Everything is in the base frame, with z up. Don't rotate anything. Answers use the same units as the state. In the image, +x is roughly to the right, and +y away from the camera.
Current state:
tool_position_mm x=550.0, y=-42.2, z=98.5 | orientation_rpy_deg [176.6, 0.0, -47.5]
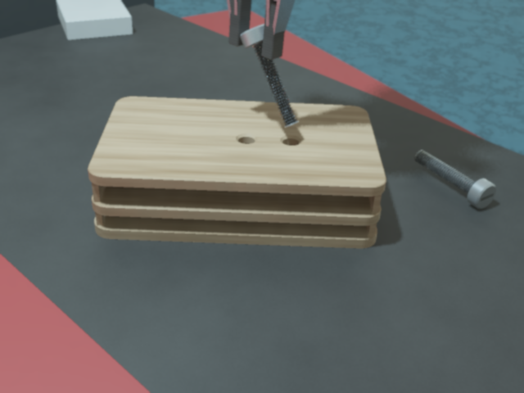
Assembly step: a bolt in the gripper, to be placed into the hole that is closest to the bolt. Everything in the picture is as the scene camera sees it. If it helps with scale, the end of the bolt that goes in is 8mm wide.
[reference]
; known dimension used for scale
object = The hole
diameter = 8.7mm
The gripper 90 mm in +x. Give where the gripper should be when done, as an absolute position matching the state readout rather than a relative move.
x=640.0, y=-42.2, z=98.5
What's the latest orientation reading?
[176.6, 0.0, -47.5]
